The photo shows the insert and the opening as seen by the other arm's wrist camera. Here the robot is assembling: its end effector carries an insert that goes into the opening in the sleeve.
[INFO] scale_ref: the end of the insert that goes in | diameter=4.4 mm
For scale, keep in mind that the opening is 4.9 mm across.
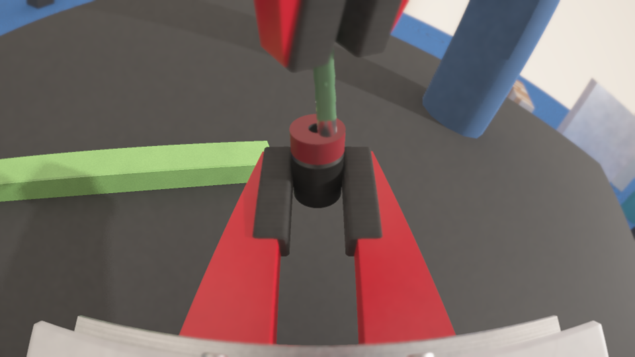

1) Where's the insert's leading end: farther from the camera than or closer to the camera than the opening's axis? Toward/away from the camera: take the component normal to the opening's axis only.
closer
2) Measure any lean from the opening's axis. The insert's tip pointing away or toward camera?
away
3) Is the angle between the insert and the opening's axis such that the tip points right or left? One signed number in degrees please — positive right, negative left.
3
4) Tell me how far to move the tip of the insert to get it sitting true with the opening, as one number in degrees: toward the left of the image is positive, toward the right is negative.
3°
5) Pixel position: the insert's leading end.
(327,131)
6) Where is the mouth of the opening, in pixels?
(317,128)
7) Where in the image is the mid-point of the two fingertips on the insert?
(326,48)
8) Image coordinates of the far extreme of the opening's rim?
(317,123)
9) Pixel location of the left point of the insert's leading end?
(317,132)
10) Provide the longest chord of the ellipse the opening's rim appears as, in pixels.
19 px
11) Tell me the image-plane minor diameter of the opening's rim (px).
10 px
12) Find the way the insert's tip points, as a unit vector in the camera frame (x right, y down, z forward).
[0.06, 0.71, 0.70]
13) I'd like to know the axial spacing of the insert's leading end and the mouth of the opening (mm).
4.2 mm
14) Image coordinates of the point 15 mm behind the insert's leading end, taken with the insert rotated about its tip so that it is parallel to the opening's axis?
(328,72)
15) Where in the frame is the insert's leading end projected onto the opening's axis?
(317,114)
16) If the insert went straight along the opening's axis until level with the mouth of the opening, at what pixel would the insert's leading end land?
(326,146)
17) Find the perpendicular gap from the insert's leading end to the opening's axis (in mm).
8.5 mm
